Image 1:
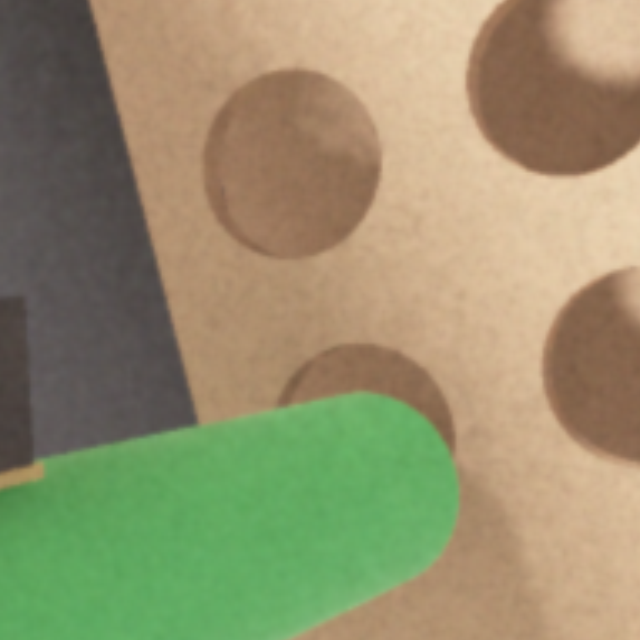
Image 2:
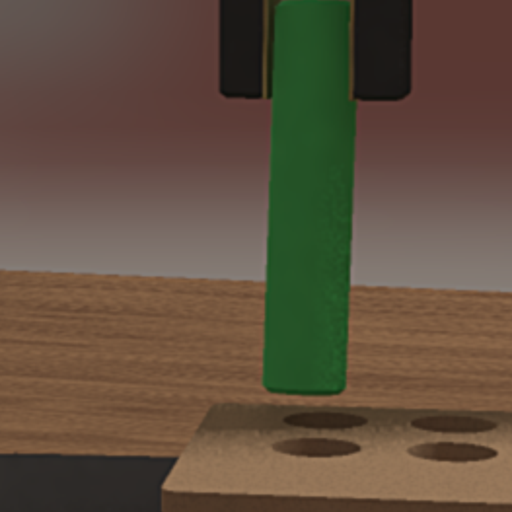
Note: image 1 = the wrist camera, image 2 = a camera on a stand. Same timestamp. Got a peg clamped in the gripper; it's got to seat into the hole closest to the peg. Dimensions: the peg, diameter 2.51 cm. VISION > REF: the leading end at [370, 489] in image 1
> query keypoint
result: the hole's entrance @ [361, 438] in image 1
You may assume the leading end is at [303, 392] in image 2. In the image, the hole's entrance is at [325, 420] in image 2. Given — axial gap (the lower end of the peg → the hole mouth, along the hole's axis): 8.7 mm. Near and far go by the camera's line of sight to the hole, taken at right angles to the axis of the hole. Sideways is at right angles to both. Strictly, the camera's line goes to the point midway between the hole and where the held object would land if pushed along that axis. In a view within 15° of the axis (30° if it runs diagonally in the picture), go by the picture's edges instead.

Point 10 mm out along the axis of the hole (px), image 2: [325, 387]
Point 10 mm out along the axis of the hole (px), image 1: [339, 445]
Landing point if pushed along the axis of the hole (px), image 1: [388, 481]
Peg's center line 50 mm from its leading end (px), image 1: [187, 552]
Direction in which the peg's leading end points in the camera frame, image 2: [-0.03, 1.00, 0.06]

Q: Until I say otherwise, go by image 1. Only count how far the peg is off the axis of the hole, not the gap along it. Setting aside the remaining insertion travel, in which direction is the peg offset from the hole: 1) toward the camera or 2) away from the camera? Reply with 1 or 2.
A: 1

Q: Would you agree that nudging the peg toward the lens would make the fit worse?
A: Yes
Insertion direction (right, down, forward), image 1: [0.40, -0.07, 0.91]
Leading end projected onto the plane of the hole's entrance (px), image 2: [303, 421]
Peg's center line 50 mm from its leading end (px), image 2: [309, 224]

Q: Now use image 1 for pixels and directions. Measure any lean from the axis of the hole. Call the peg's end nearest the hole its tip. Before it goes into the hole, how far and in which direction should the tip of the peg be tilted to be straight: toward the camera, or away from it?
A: 6° away from the camera

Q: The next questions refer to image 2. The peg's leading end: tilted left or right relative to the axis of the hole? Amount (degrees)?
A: Left, 1°
